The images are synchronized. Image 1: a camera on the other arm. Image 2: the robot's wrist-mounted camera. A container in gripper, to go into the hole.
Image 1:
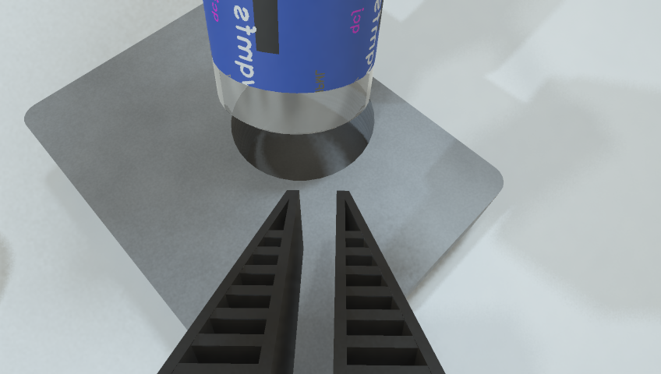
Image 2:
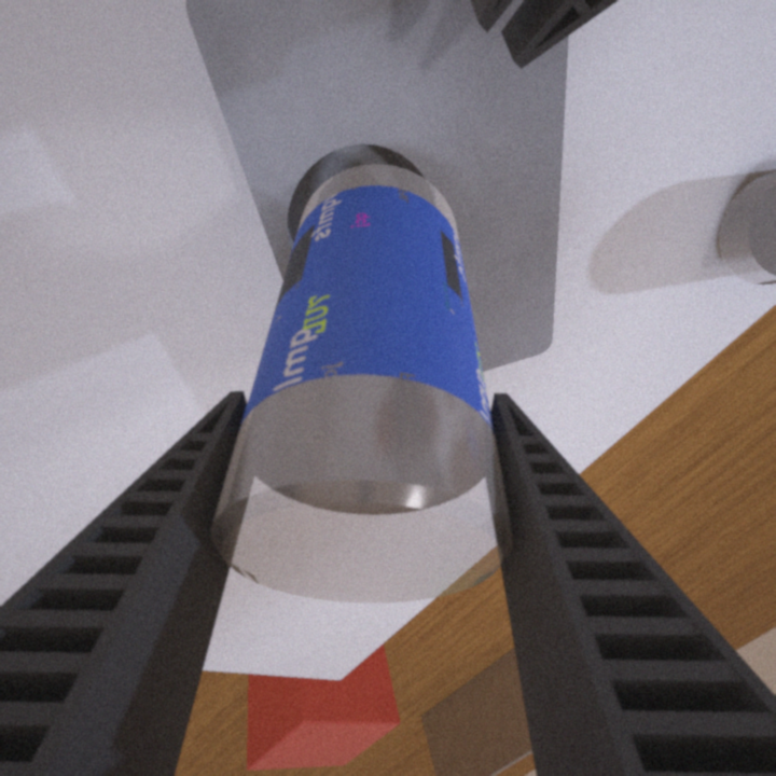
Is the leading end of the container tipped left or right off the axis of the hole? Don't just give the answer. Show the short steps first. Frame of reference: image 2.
Leading end at (378, 242)
50 mm back along its center line: (373, 355)
If it were straight, that would be at (427, 310)
The difference has a component of 51.1 px left
At about 4.28 px/mm, that's 51.1 / 4.28 = 11.9 mm
Its rear end leans asin(11.9 / 50) = 14° that way, so its leading end points right
Answer: right

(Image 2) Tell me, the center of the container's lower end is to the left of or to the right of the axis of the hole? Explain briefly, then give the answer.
Leading end at (378, 242), hole at (364, 230)
Gap along the axis ≈ 14.3 mm
Pushed straight in, it lands at (369, 230)
Its miss has a component of 4.7 px right
Scale that way ≈ 2.91 px/mm
Offset = 4.7 / 2.91 = 1.6 mm
Answer: right

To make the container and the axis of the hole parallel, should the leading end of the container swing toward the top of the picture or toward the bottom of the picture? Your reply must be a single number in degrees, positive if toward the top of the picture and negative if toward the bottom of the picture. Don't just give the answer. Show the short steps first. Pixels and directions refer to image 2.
Leading end at (378, 242)
50 mm back along its center line: (373, 355)
If it were straight, that would be at (427, 310)
The difference has a component of 45.5 px toward the bottom of the picture
At about 3.9 px/mm, that's 45.5 / 3.9 = 11.7 mm
Its rear end leans asin(11.7 / 50) = 14° that way, so its leading end points toward the top of the picture
Answer: -14

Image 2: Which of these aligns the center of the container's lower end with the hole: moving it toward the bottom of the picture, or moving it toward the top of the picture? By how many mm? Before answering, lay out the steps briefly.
Leading end at (378, 242), hole at (364, 230)
Gap along the axis ≈ 14.3 mm
Pushed straight in, it lands at (369, 230)
Its miss has a component of 0.0 px toward the top of the picture
Scale that way ≈ 3.04 px/mm
Offset = 0.0 / 3.04 = 0.0 mm
Answer: 0.0 mm
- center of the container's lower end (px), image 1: (295, 93)
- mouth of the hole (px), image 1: (302, 117)
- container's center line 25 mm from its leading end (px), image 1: (294, 15)
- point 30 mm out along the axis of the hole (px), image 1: (294, 55)
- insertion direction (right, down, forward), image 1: [0.00, 0.45, 0.89]
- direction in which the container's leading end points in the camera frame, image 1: [-0.06, 0.72, 0.69]
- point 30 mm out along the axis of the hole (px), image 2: (385, 259)
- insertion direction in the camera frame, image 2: [-0.23, -0.56, 0.79]
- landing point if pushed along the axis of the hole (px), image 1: (299, 119)

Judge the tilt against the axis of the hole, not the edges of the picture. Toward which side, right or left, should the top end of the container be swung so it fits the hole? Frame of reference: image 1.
left

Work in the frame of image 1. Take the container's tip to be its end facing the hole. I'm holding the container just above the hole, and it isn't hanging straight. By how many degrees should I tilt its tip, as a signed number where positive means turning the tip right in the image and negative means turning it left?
7°
